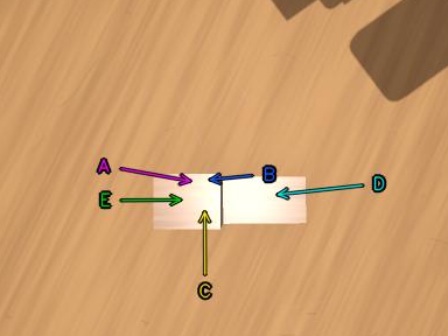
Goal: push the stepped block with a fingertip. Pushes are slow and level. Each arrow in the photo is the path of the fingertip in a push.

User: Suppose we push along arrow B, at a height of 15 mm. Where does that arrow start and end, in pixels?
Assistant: From (252, 175) to (210, 179)

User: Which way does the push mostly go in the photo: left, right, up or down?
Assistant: left

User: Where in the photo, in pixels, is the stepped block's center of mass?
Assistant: (209, 200)

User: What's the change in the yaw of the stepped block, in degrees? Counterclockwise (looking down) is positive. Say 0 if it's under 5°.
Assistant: 25
